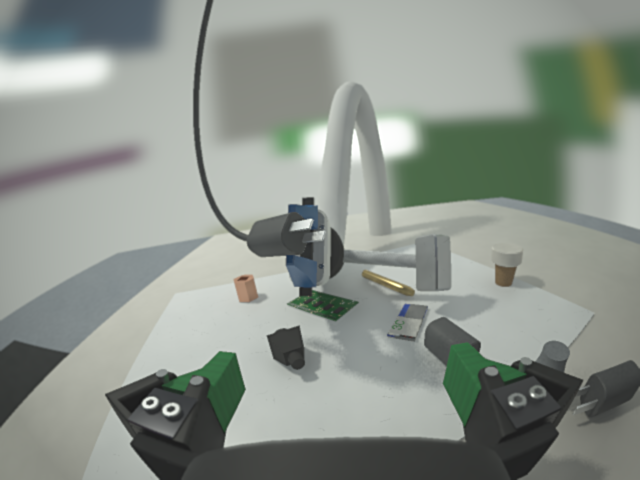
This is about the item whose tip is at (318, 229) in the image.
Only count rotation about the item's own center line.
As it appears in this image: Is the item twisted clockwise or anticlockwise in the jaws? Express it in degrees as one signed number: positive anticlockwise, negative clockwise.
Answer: -23
